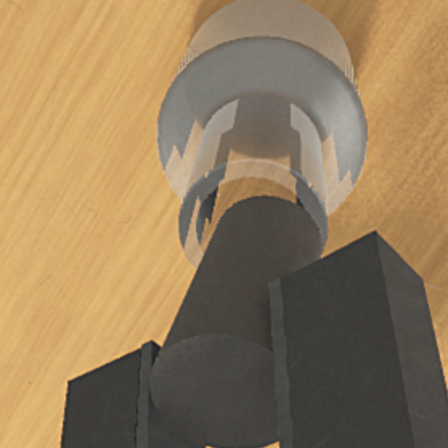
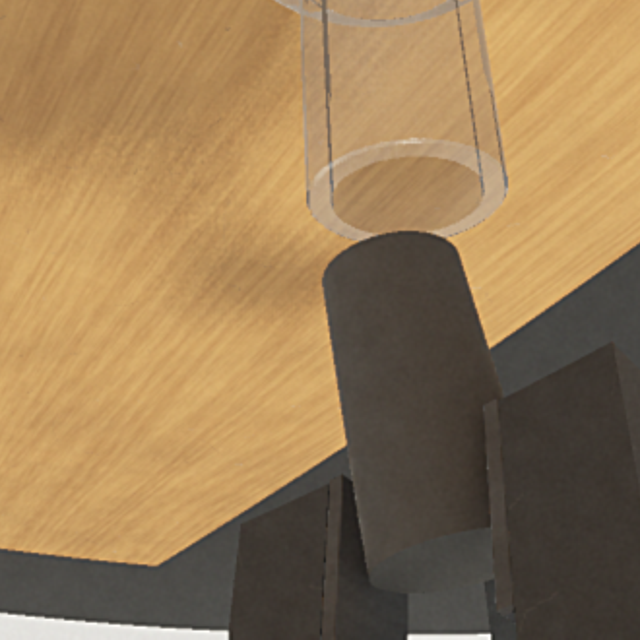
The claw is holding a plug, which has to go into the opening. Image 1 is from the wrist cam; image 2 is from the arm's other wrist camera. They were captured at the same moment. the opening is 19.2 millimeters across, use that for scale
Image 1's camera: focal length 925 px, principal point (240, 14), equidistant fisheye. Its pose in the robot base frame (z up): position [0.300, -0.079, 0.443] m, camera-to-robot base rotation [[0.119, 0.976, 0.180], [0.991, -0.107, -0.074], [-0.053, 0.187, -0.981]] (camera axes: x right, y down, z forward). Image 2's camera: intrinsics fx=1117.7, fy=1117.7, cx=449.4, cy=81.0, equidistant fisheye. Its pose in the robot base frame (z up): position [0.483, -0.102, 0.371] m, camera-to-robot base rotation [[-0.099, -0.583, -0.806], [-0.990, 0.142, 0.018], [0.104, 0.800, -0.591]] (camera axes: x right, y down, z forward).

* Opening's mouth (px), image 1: (252, 229)
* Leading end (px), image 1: (268, 242)
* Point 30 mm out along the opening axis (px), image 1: (243, 317)
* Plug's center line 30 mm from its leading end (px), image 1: (235, 359)
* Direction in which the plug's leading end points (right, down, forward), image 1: [0.16, -0.29, 0.94]
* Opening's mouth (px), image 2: (407, 198)
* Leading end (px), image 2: (391, 272)
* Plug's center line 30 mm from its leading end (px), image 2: (444, 498)
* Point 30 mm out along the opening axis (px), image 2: (431, 426)
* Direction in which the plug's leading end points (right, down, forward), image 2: [-0.22, -0.72, 0.66]
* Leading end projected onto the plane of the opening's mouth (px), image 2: (385, 207)
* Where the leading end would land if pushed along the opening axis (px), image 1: (269, 219)
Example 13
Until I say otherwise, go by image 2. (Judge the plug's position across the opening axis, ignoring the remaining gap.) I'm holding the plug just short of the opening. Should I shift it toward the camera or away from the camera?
I should shift it toward the camera.
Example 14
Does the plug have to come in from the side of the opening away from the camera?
Yes
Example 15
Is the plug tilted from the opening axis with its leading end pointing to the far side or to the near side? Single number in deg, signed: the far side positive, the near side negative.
+6
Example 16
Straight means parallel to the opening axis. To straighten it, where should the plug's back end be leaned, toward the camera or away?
It should be leaned away from the camera.
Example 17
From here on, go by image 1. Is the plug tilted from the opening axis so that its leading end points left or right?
Right
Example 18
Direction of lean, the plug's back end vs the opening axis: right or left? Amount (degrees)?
Left, 6°
